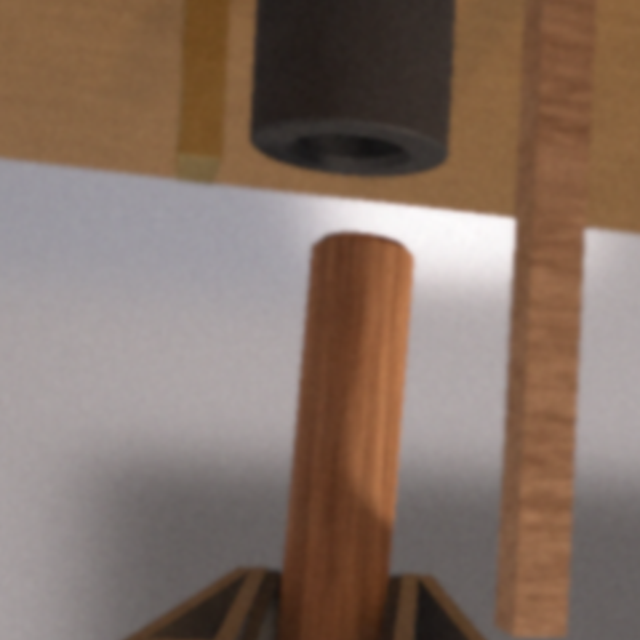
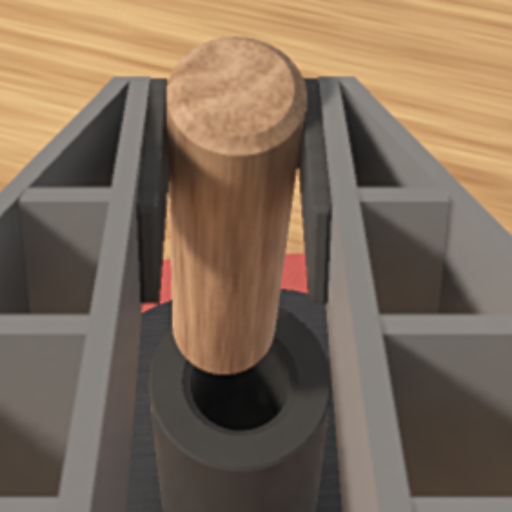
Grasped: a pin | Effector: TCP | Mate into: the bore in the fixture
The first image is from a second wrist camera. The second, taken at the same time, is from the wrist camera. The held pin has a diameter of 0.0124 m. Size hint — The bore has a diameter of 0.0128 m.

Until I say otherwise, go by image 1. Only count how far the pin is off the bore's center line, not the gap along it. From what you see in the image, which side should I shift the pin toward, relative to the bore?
The left

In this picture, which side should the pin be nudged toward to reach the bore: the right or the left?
It should be nudged toward the left.

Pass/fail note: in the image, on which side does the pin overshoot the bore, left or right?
Right

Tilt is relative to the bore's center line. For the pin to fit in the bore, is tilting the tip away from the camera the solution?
No

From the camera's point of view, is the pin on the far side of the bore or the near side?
The far side

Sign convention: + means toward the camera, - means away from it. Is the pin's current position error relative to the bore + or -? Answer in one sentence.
The error is -.

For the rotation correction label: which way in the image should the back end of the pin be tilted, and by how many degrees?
Right, 2°

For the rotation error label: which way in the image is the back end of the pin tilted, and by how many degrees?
Left, 2°

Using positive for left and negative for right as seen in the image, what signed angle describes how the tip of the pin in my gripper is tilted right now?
-2°
